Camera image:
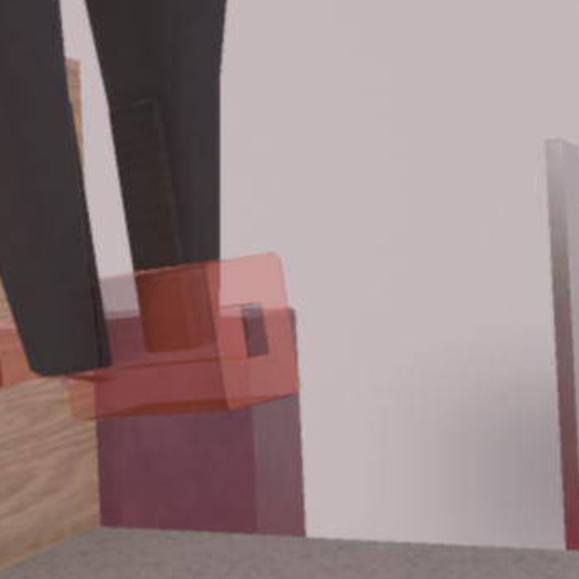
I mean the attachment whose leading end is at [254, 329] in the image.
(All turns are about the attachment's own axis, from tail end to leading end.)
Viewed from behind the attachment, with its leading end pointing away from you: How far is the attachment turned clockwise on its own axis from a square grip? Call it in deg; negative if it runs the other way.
0

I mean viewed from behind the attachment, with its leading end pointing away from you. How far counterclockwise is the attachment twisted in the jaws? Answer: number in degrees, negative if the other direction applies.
0
